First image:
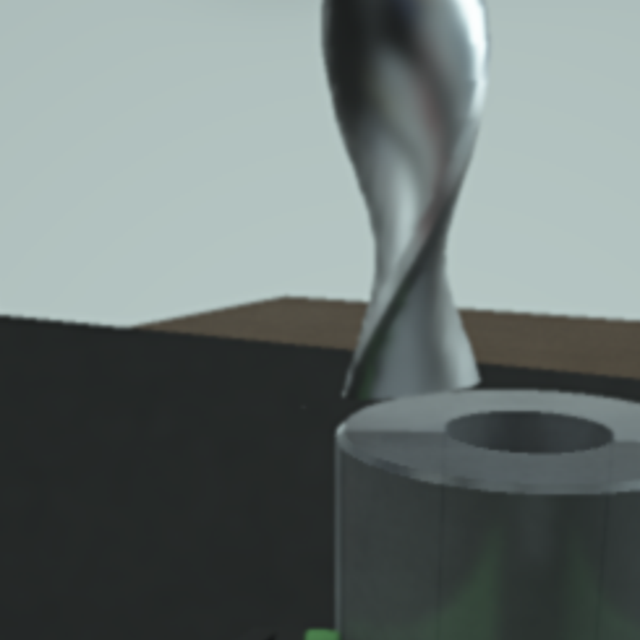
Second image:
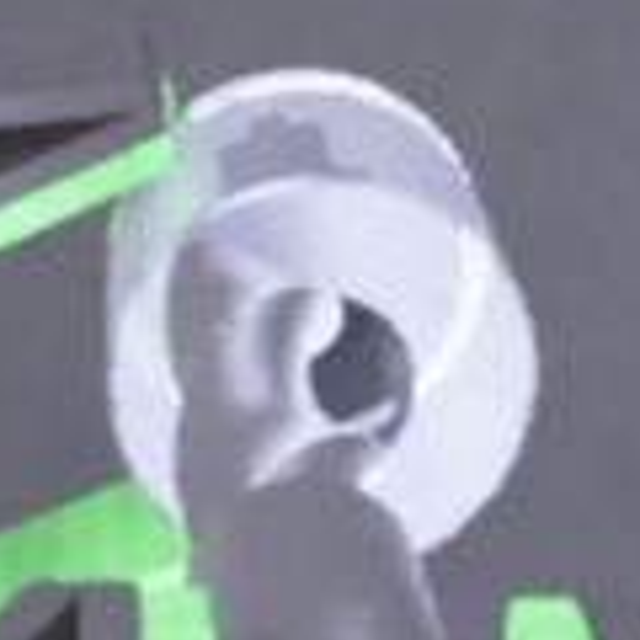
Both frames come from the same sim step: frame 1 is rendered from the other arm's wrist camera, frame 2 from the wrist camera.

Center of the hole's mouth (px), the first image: (528, 430)
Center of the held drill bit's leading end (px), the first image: (412, 388)
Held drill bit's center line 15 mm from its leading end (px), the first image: (406, 97)
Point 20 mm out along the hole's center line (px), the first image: (550, 50)
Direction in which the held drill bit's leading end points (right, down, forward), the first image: [0.02, 0.94, 0.34]
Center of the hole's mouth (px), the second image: (321, 386)
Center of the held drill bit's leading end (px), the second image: (247, 298)
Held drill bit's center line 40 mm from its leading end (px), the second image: (303, 597)
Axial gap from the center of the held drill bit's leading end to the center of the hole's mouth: 2.6 mm
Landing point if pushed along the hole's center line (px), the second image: (245, 282)
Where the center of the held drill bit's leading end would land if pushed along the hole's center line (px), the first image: (411, 434)
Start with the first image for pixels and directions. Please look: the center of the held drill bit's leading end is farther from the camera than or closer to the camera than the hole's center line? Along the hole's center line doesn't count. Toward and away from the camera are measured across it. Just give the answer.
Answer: Closer
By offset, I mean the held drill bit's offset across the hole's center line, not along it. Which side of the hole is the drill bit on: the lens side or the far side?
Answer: the lens side
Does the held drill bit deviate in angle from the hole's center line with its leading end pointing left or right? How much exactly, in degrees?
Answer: Right, 3°
